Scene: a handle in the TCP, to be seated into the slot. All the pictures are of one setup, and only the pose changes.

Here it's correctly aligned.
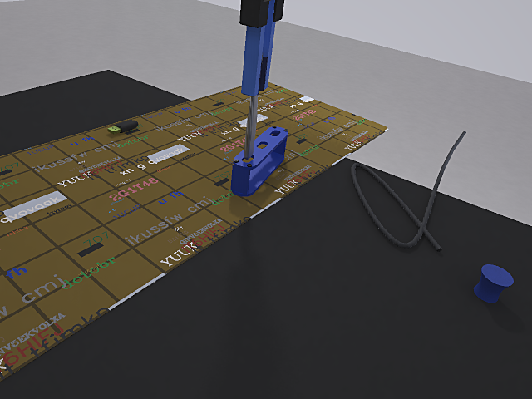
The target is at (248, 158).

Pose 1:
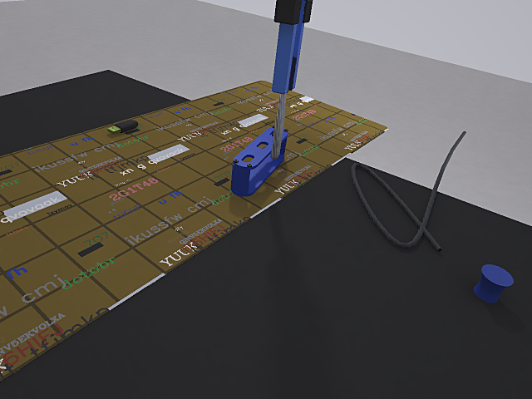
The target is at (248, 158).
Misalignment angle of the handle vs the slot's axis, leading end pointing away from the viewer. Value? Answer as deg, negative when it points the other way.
-6
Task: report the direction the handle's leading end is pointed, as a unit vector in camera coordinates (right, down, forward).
[-0.11, 0.87, 0.48]

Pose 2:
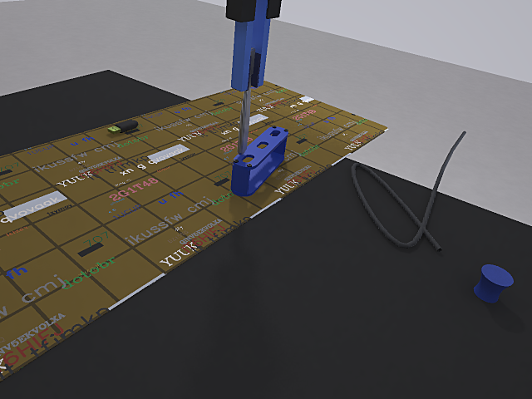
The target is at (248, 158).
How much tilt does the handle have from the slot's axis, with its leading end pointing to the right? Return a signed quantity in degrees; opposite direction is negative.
0
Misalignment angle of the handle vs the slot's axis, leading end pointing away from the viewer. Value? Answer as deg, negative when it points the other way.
0
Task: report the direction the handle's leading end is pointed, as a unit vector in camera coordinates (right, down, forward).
[-0.12, 0.82, 0.56]

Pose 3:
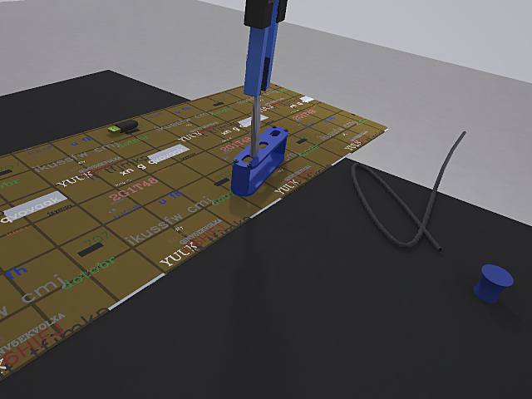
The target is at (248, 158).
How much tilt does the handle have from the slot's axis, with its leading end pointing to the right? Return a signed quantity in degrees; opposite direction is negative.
+3
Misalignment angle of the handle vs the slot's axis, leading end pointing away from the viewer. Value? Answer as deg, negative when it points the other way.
+1
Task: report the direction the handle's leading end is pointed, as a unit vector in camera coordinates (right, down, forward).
[-0.06, 0.82, 0.58]

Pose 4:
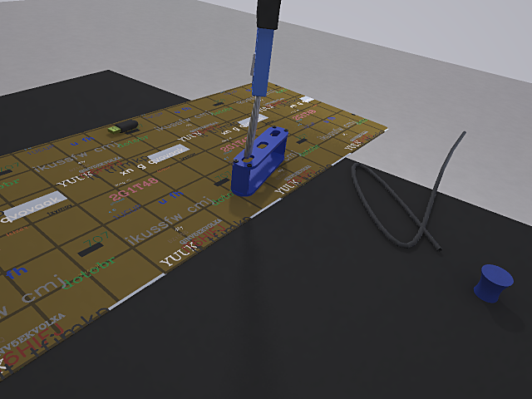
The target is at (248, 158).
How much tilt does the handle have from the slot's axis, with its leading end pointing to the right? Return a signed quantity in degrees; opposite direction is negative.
-4
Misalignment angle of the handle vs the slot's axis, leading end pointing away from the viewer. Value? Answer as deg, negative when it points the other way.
-2
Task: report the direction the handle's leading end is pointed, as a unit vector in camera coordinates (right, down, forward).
[-0.18, 0.82, 0.54]

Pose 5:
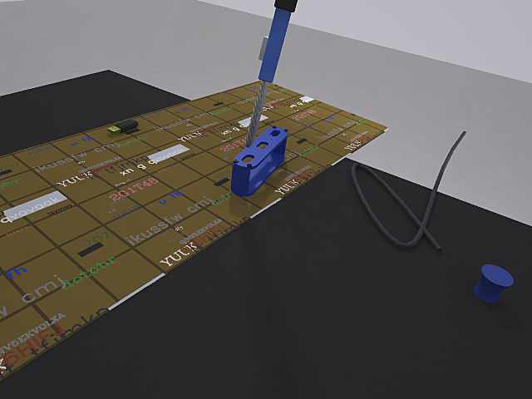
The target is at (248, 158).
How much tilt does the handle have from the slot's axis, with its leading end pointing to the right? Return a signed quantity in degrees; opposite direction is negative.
-8
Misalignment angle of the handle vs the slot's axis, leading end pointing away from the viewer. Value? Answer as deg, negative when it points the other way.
-3
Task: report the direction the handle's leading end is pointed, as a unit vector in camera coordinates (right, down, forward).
[-0.25, 0.82, 0.51]

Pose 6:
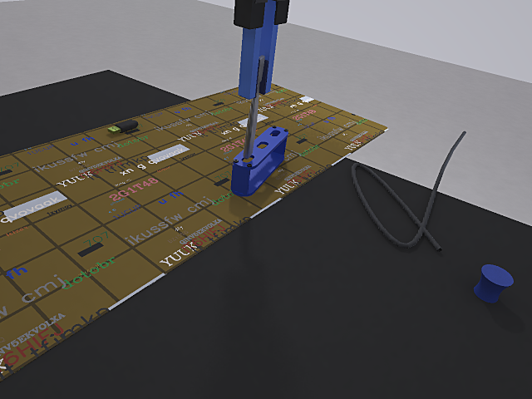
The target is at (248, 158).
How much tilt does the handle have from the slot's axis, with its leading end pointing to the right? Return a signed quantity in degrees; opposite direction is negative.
-1
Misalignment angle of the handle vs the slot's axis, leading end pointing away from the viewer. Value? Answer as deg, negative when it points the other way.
+5
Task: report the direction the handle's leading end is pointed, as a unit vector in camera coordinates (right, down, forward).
[-0.14, 0.76, 0.63]

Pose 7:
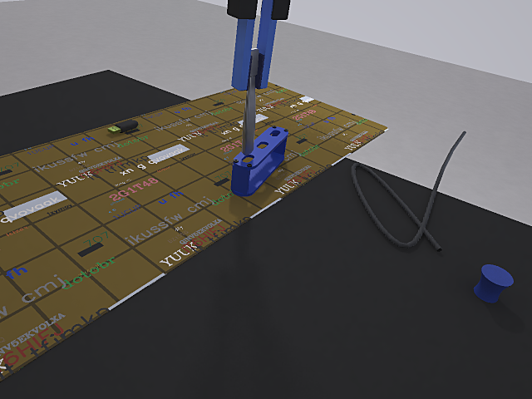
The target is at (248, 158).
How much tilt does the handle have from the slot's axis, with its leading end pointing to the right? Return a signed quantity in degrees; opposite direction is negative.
+2
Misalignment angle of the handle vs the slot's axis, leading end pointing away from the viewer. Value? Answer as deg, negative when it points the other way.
+2
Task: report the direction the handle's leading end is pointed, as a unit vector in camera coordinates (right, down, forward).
[-0.08, 0.80, 0.60]
